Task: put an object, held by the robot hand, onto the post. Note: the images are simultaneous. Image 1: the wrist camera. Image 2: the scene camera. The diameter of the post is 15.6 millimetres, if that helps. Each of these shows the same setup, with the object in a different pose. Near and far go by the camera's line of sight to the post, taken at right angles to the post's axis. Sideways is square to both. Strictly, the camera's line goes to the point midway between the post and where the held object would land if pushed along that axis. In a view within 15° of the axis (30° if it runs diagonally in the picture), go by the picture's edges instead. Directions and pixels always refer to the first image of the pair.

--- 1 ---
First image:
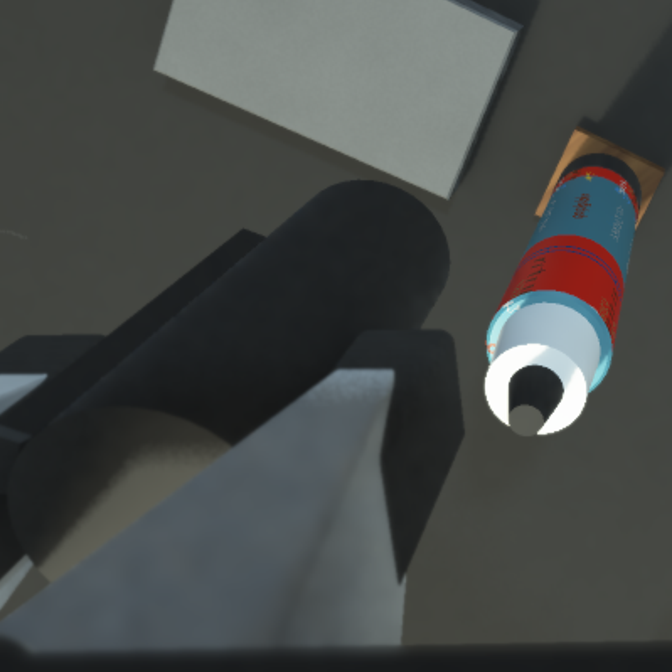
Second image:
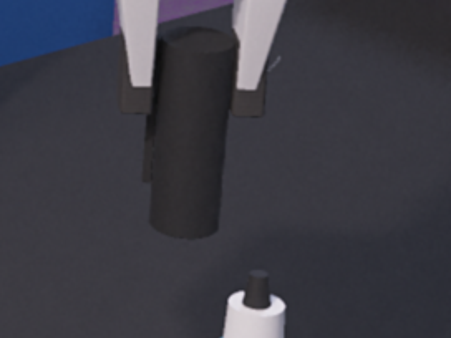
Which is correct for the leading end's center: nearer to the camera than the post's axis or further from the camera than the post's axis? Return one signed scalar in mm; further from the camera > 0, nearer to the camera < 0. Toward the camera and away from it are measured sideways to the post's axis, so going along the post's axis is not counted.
-13
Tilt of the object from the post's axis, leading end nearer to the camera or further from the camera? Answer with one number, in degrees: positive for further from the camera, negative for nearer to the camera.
0

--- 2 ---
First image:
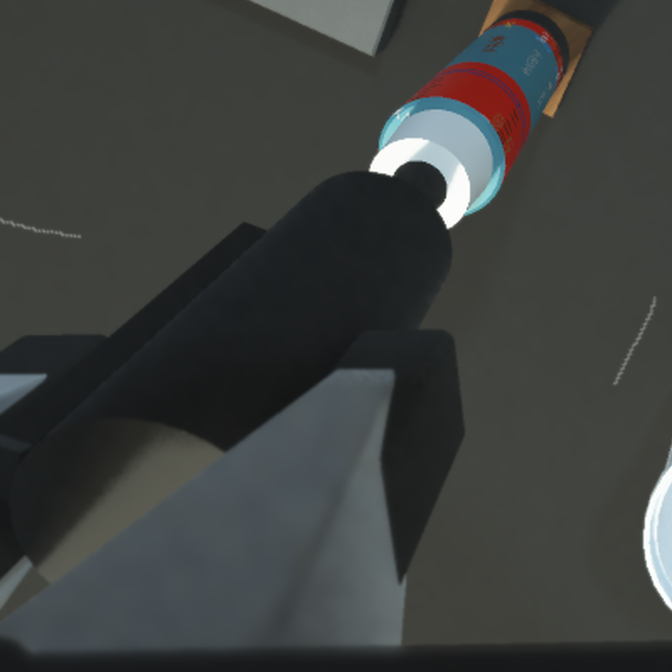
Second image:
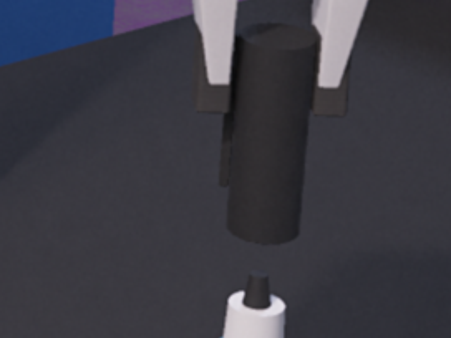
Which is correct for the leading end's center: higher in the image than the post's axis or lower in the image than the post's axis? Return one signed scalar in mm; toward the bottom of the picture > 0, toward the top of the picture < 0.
0
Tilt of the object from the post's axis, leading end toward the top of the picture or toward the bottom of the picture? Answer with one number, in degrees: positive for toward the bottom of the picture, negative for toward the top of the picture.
0

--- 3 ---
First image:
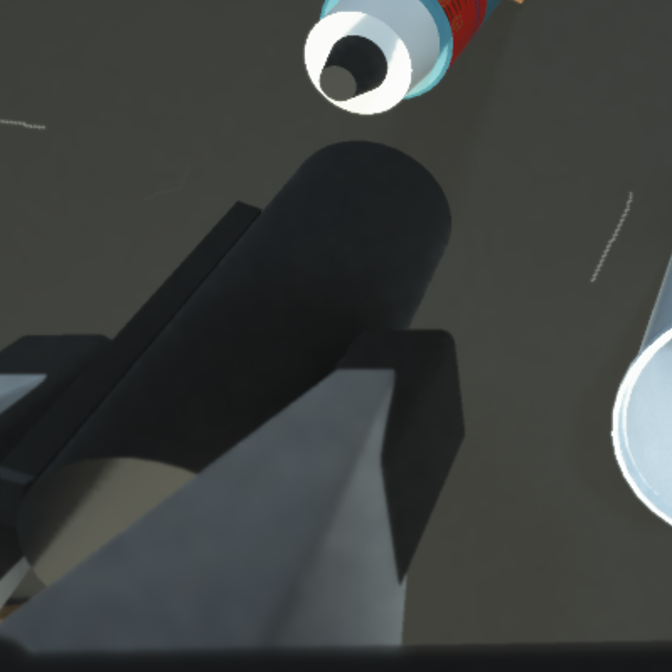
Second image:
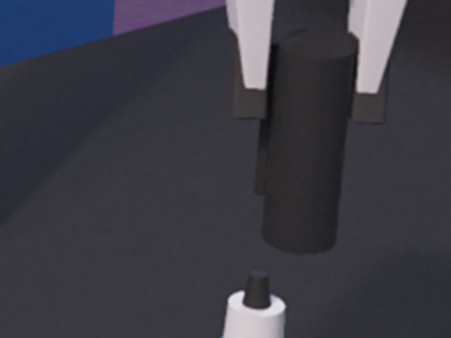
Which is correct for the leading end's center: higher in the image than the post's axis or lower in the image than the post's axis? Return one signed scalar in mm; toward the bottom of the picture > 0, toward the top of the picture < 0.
11
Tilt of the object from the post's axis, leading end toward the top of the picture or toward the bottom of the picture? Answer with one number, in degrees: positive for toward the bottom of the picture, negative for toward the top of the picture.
-2

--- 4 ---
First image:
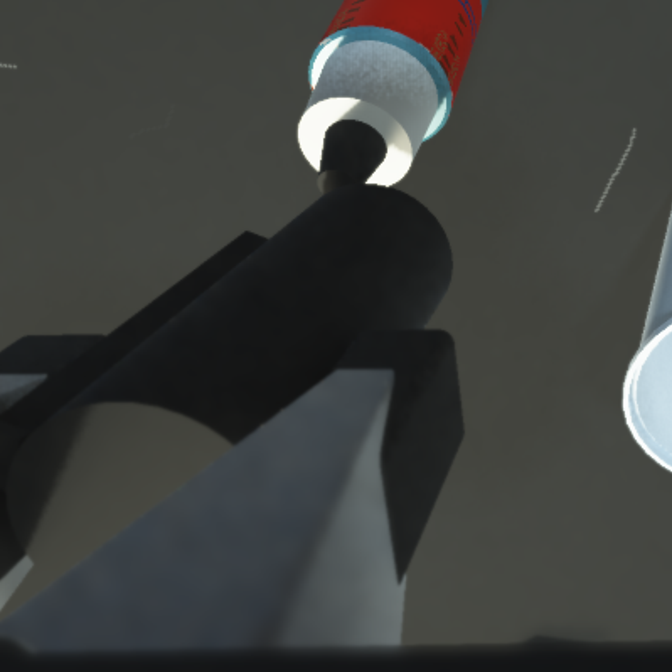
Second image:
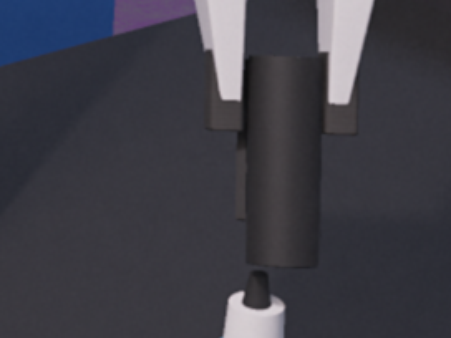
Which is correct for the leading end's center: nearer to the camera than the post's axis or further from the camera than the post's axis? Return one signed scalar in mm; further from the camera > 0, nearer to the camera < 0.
3
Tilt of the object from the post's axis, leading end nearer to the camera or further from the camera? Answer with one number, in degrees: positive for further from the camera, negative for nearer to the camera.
18

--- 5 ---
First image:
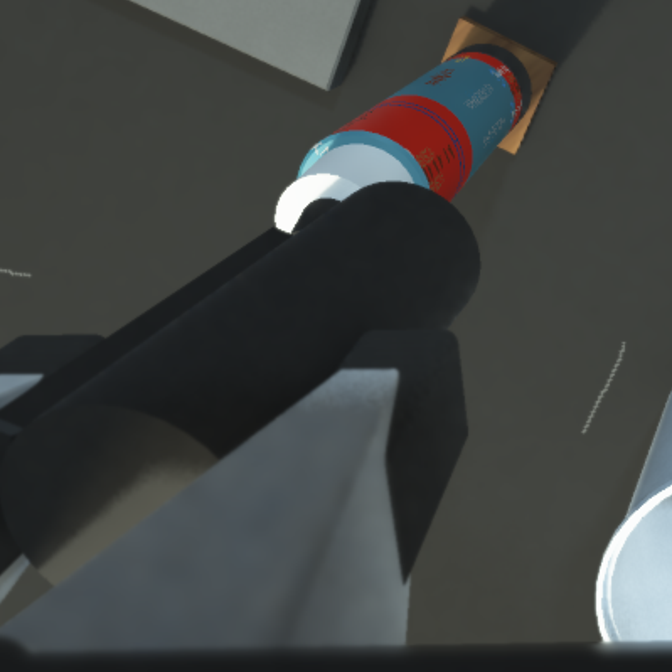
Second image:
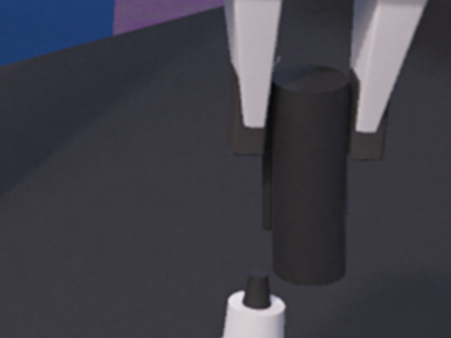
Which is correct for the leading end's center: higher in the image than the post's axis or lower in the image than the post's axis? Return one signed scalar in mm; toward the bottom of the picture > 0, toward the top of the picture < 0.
0
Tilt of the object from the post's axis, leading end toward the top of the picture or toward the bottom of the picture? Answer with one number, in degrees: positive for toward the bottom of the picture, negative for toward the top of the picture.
0

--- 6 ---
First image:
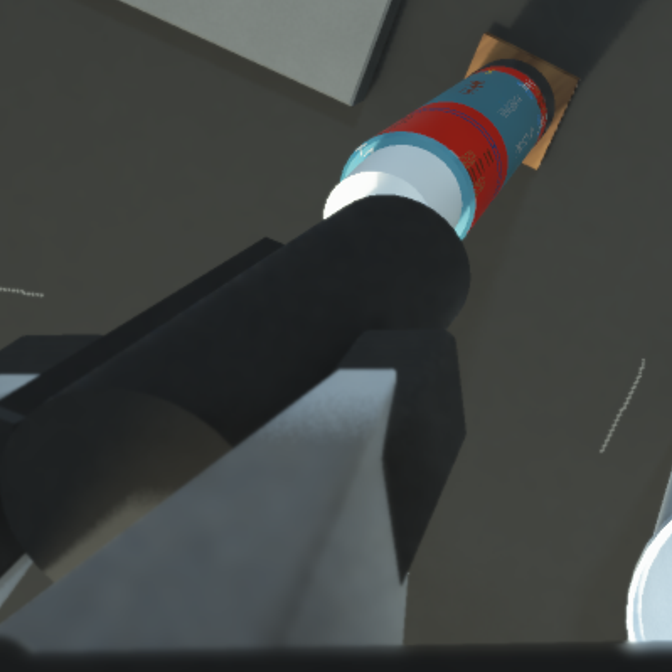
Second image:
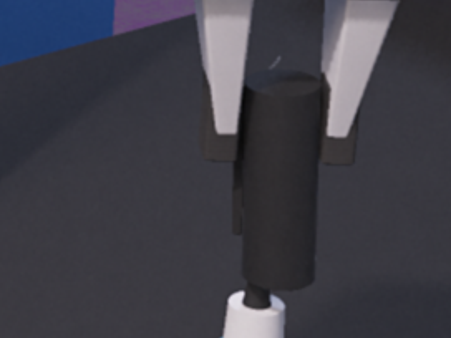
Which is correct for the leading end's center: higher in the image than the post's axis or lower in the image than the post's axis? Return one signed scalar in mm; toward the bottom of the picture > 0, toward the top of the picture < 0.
3
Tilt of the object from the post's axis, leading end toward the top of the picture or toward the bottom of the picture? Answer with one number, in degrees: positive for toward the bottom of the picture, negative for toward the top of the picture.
0
